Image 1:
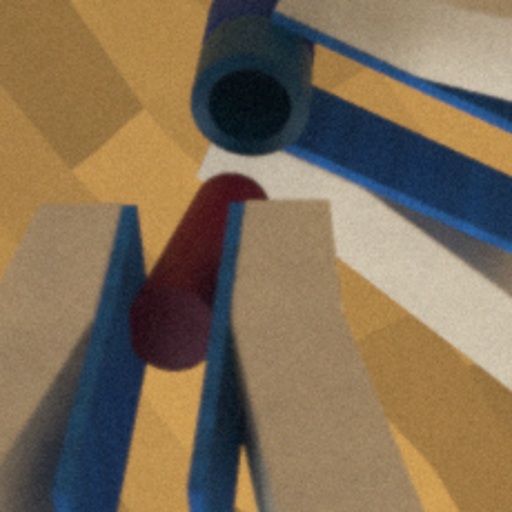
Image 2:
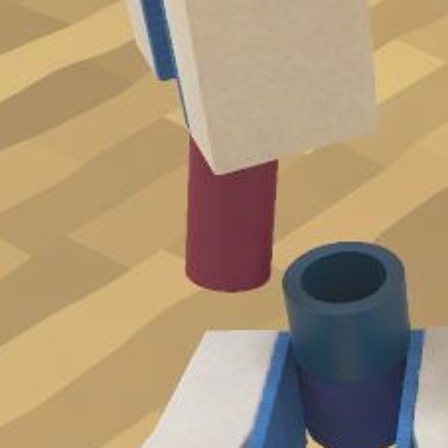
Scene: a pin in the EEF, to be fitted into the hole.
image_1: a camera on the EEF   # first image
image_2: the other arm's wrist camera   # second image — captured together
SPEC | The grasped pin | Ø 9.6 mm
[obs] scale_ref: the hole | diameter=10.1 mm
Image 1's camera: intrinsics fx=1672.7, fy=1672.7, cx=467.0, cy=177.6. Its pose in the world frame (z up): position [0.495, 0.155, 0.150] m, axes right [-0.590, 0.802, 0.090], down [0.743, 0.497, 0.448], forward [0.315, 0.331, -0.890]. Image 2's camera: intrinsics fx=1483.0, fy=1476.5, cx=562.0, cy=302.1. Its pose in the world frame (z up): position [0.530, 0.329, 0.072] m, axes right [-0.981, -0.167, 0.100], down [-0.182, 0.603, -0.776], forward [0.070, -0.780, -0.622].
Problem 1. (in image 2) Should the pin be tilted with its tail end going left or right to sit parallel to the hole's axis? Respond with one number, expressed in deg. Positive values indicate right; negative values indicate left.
-11
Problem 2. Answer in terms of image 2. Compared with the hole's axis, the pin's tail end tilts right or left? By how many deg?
right, 11 degrees
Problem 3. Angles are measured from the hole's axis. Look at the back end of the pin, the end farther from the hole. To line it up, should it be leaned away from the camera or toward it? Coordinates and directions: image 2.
Toward it
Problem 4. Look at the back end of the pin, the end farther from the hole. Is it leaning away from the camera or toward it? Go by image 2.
Away
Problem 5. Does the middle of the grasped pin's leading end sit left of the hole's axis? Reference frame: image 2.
yes
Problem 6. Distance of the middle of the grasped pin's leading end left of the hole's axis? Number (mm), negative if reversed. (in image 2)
12.9
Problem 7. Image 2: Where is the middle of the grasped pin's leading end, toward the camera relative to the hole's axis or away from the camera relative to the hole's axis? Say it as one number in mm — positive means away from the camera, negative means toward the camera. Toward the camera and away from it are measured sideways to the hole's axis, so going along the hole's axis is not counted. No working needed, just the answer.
-0.2
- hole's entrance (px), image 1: (249, 106)
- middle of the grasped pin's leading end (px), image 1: (232, 208)
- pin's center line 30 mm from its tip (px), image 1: (182, 307)
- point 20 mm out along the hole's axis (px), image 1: (235, 196)
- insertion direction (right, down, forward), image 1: [-0.03, -0.53, 0.84]
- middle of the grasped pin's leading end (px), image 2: (228, 272)
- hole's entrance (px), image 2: (343, 277)
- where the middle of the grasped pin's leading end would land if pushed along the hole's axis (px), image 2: (232, 295)
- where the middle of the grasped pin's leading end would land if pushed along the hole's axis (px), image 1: (234, 194)
